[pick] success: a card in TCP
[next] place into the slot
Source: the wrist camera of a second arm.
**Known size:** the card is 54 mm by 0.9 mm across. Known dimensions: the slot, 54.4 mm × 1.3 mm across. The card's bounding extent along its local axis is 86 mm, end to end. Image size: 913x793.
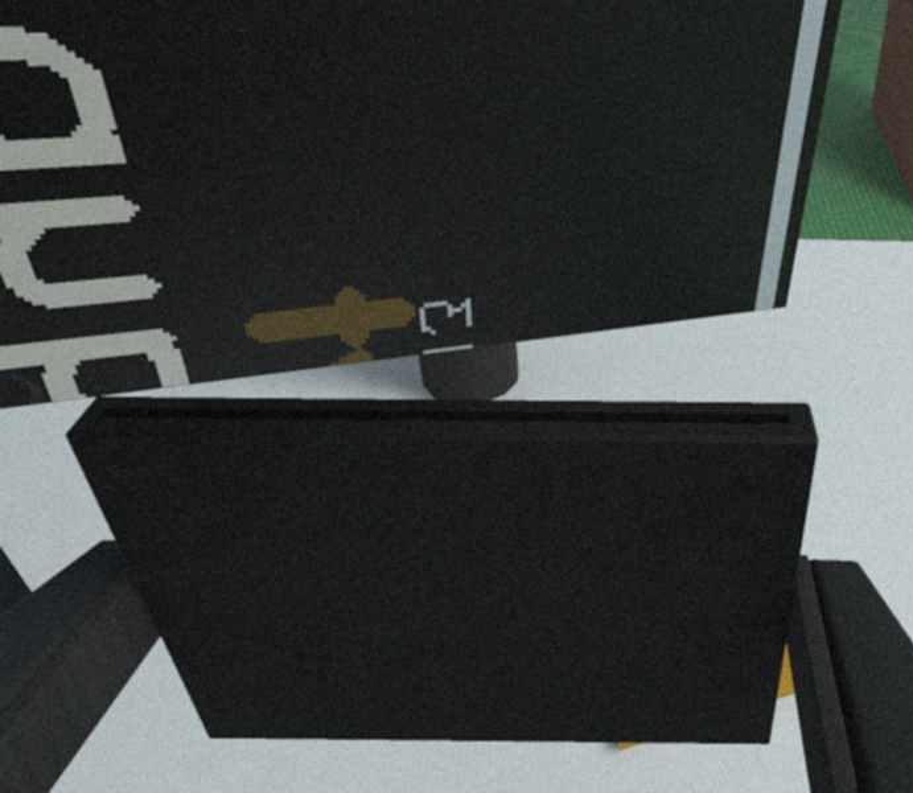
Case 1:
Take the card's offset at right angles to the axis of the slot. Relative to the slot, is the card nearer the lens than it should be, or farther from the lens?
Nearer

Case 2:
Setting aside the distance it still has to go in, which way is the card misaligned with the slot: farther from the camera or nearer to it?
Nearer

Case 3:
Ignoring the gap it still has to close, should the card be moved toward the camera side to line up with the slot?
No

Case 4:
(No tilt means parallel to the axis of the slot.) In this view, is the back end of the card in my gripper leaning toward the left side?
No

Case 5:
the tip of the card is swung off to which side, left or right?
left

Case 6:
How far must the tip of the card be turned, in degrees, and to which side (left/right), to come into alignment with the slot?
3 degrees, right

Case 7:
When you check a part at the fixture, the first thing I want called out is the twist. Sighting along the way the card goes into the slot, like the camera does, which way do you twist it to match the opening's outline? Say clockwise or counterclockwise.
clockwise

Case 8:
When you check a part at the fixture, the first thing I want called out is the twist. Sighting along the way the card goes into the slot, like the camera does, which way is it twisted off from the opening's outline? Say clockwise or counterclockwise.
counterclockwise
